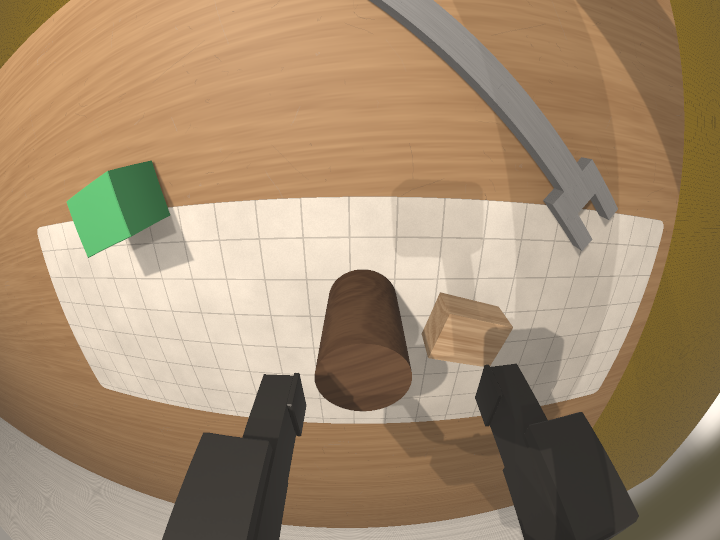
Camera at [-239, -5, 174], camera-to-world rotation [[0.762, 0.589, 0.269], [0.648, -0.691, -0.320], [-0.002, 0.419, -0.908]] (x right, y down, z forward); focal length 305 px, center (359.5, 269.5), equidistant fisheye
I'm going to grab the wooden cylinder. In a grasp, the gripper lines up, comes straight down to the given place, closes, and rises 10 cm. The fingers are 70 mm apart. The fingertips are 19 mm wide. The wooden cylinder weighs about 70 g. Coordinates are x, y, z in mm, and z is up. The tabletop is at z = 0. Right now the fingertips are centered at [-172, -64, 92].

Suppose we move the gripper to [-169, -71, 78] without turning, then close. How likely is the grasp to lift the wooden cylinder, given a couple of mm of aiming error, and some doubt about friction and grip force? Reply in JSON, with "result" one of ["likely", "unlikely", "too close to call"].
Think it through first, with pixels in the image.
Open fingertips: [303, 378] and [461, 372]
Their height above the table: 78 mm
Way in: clear.
Between the pads: nothing. They close 4 mm short of it.
Answer: {"result": "unlikely"}

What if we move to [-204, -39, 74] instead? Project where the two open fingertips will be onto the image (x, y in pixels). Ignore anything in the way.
[277, 279] and [463, 274]

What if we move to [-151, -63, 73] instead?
[348, 380] and [493, 370]

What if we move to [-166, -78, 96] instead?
[295, 418] and [463, 412]

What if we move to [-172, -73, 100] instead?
[286, 416] and [465, 410]

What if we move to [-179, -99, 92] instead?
[249, 418] and [405, 421]

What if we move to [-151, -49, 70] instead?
[367, 359] and [512, 349]

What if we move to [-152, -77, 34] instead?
[332, 345] and [451, 340]

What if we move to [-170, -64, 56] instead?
[318, 338] and [460, 332]
